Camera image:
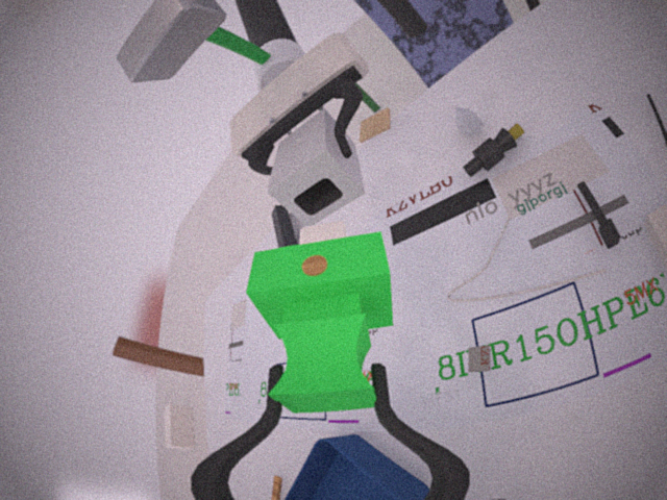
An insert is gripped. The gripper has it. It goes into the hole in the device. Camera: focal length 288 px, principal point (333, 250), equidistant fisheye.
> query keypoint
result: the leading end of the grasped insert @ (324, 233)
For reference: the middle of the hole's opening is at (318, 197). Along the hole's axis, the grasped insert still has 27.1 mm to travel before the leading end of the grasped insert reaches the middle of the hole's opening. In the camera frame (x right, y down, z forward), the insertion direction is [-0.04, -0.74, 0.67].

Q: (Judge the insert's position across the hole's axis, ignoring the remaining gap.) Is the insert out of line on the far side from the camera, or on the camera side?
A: On the far side from the camera, 5 mm.
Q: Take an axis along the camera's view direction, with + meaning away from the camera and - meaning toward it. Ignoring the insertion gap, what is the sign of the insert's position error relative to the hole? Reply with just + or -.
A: +
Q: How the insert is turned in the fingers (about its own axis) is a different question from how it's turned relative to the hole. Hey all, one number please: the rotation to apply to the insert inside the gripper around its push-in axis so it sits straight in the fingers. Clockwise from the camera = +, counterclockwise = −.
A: 11°
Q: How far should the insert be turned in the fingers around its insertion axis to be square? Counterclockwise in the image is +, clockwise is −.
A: -11°
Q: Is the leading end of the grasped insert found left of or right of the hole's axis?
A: Right
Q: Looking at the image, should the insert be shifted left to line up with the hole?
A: Yes
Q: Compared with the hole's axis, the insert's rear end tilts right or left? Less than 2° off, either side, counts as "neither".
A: neither
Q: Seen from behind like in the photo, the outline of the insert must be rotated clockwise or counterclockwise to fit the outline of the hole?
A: counterclockwise
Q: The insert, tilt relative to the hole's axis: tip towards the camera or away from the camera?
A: Away
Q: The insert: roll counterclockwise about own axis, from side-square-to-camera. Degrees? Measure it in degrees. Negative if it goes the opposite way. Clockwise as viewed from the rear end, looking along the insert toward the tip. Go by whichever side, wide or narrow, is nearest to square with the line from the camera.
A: 12
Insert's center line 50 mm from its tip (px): (325, 309)
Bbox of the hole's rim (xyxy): [292, 176, 344, 216]
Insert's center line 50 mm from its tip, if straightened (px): (326, 312)
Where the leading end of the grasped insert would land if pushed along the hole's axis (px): (324, 203)
